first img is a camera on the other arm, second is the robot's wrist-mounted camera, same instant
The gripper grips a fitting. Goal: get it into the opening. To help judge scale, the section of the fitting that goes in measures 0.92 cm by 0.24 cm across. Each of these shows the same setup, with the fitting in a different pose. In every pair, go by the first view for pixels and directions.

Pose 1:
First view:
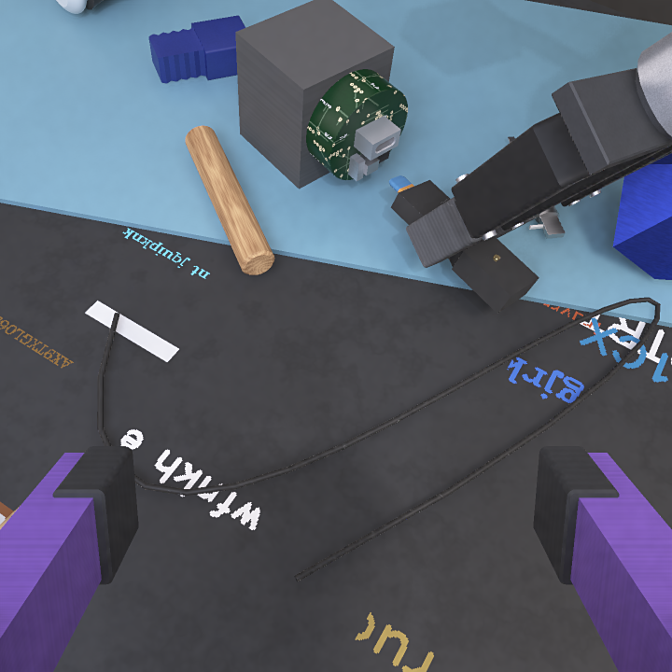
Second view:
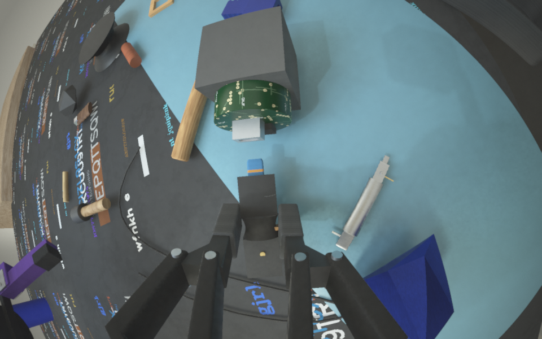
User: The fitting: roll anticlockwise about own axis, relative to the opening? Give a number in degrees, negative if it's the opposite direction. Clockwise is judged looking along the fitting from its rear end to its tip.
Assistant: -15

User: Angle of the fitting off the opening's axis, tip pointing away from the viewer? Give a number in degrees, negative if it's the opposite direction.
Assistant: -6

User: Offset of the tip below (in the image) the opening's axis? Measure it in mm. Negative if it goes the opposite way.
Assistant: 8
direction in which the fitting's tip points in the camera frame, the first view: [-0.66, -0.70, 0.28]

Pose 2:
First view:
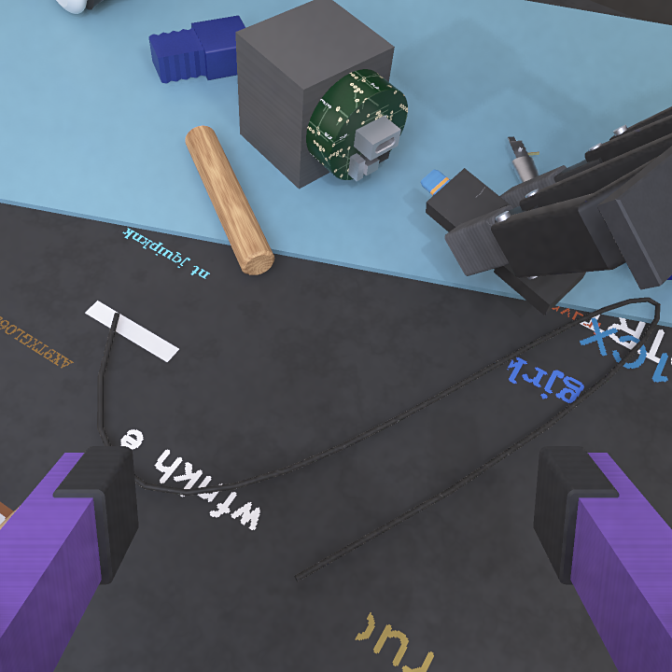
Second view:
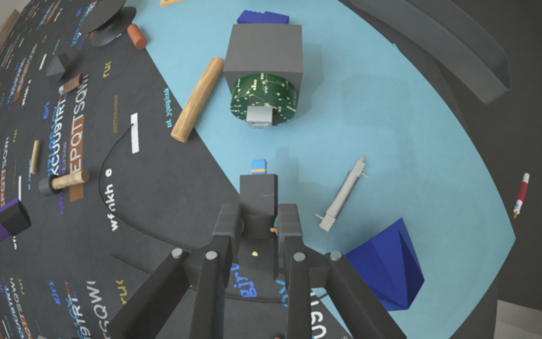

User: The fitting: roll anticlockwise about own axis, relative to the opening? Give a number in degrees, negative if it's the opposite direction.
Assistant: 16

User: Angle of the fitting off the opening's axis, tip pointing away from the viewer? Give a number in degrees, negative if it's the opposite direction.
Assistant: -5

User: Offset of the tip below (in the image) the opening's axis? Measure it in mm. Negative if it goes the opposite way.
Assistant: -1
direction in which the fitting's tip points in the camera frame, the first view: [-0.68, -0.67, 0.31]
